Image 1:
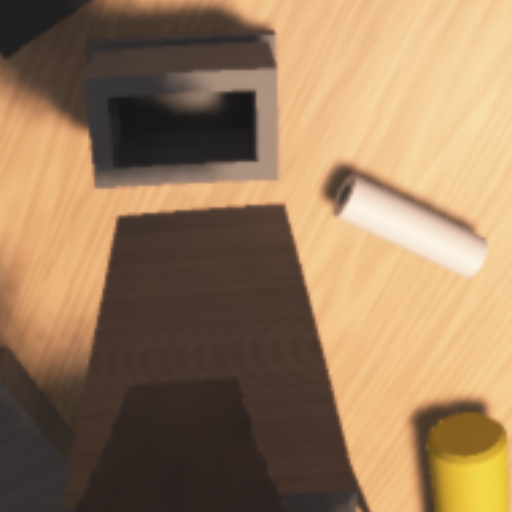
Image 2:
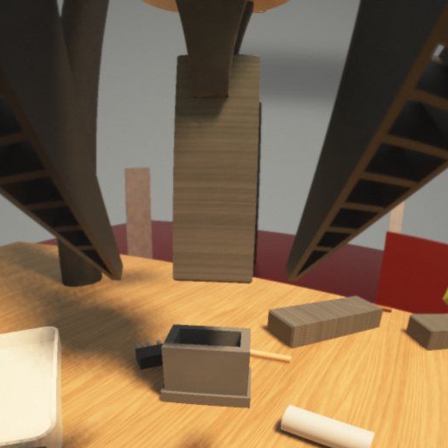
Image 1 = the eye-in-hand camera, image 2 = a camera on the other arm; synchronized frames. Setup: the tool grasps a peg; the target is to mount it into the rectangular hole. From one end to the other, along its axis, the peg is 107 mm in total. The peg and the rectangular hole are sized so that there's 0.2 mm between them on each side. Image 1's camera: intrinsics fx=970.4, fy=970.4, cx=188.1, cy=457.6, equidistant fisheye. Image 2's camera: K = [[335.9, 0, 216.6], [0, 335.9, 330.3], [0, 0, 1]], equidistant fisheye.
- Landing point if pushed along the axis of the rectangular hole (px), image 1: (202, 181)
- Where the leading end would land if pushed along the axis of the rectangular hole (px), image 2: (212, 349)
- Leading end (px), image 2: (213, 278)
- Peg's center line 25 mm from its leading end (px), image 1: (205, 293)

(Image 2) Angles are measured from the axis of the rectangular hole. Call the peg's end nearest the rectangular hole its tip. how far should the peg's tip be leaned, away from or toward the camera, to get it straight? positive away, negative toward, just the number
+4°

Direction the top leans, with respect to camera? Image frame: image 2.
Away from the camera.
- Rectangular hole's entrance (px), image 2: (208, 337)

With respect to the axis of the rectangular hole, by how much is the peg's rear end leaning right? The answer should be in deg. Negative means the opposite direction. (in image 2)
+1
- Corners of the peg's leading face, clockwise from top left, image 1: (123, 218), (278, 206), (282, 274), (132, 285)
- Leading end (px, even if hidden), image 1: (204, 246)
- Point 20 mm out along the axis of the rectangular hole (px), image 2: (208, 304)
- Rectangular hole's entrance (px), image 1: (183, 129)

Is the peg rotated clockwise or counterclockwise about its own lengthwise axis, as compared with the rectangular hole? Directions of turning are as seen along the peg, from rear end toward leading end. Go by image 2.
Counterclockwise
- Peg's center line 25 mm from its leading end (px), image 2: (215, 226)

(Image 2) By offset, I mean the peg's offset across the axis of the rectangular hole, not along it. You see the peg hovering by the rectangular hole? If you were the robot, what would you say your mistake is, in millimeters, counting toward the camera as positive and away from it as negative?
+15 mm

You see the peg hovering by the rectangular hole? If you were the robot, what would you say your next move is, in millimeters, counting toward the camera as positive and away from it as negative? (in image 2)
-15 mm
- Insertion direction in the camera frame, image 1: [0.00, -0.62, 0.79]
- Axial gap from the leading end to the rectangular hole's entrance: 39 mm
